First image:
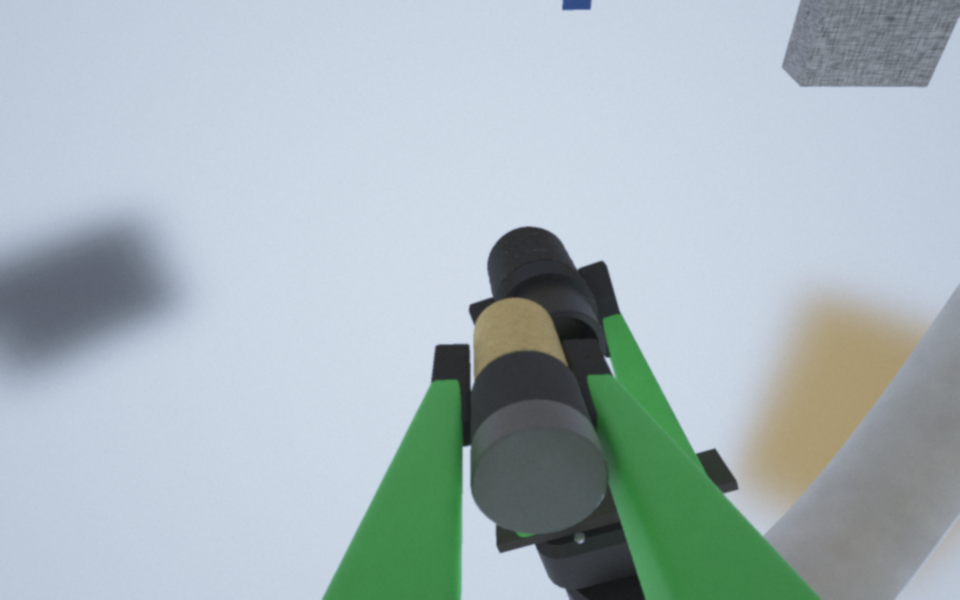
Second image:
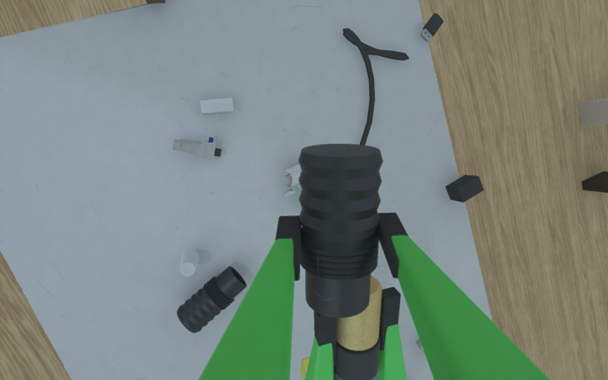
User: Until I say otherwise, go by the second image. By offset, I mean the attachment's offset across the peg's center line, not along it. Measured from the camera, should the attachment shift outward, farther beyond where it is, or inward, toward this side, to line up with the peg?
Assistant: Outward

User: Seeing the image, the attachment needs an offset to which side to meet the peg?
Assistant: The right

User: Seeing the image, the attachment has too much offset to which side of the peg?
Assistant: The left

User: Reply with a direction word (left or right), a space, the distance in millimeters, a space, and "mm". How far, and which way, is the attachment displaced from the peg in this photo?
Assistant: left 9.9 mm

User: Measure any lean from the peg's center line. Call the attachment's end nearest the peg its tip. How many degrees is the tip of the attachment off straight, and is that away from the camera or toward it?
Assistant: 5°, toward the camera
